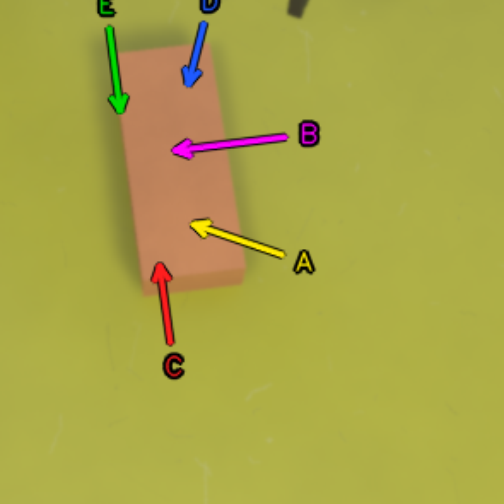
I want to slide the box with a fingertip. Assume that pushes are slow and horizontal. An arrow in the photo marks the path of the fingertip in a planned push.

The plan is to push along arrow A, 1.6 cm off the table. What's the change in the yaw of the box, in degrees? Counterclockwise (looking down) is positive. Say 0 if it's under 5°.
-18
